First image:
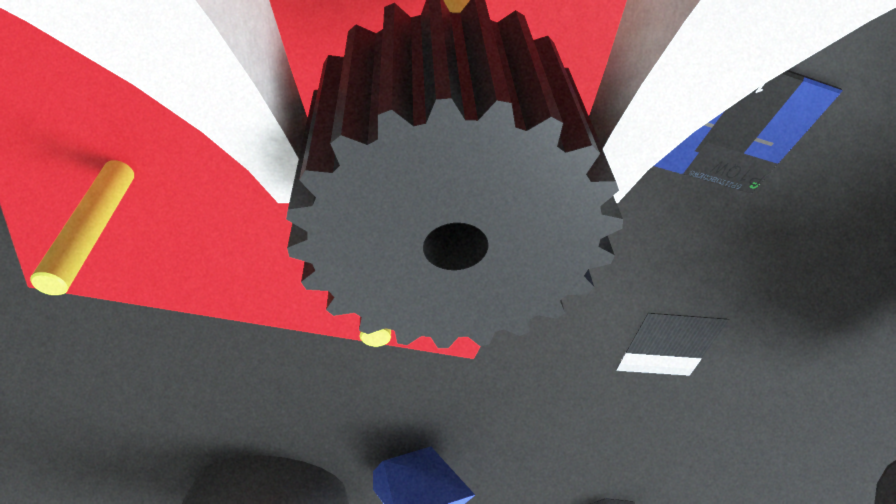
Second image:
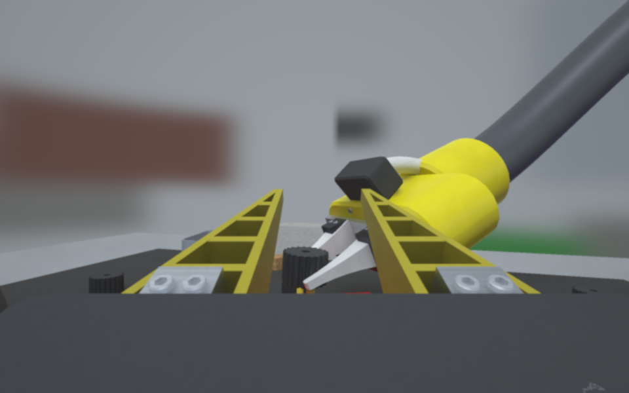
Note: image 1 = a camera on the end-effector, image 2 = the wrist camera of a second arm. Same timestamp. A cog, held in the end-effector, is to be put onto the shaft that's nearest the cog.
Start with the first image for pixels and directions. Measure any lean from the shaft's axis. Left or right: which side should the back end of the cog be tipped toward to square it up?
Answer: Left

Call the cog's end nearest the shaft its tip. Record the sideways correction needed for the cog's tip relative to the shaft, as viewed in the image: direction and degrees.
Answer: Right, 3°

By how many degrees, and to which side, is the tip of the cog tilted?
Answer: 3° to the left

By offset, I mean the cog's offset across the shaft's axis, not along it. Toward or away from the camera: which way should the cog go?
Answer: Toward the camera

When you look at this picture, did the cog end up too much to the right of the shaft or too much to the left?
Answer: left

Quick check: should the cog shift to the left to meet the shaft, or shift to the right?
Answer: It should shift to the right.
